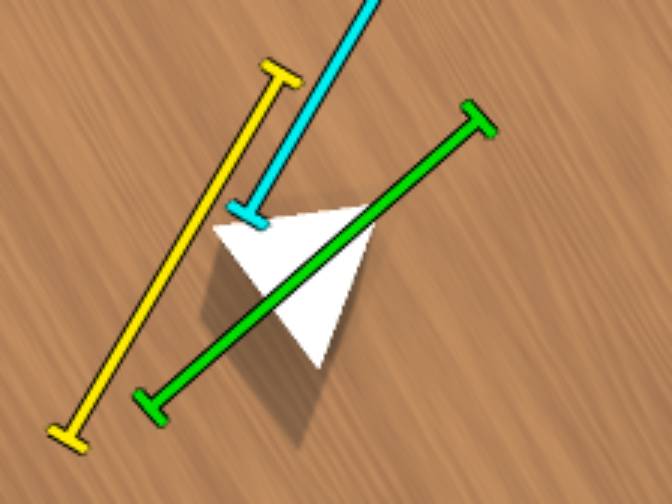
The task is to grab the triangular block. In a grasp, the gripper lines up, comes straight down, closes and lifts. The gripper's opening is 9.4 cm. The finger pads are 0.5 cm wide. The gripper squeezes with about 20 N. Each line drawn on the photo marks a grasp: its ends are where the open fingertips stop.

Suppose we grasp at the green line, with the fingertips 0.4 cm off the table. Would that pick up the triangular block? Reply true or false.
true
